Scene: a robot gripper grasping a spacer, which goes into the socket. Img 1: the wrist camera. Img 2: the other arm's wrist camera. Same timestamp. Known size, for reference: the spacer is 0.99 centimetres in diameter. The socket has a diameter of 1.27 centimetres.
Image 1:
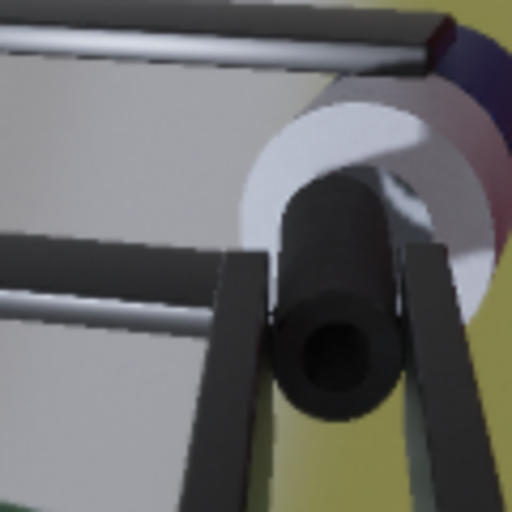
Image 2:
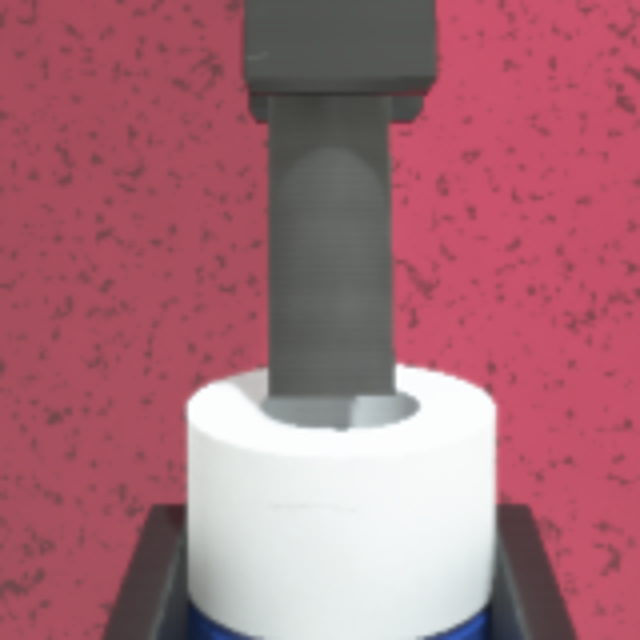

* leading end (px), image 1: [334, 228]
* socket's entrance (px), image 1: [365, 233]
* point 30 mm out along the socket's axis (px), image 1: [265, 377]
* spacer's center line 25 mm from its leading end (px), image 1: [337, 342]
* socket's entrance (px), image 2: [341, 405]
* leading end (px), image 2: [331, 395]
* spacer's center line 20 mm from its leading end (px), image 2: [329, 137]
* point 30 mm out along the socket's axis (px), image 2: [342, 24]
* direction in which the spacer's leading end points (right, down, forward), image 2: [0.01, 0.97, -0.24]
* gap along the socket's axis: 1.5 mm
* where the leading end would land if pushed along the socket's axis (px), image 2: [331, 414]
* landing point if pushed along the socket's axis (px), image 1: [338, 223]
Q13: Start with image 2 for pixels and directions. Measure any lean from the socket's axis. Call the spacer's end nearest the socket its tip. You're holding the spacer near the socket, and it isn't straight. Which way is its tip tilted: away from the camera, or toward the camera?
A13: toward
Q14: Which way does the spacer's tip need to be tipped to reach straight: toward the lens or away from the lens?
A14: Away from the lens, by 16°.
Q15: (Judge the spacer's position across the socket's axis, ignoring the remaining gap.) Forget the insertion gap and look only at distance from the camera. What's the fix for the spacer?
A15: Move it away from the camera.
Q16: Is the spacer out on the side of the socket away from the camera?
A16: No
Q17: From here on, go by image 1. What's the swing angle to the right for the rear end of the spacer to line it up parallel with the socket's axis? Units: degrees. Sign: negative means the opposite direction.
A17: -16
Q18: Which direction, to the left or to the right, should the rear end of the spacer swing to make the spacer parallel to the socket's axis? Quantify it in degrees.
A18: left, 16 degrees
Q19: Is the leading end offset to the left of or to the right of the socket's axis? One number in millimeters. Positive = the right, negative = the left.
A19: -2.5
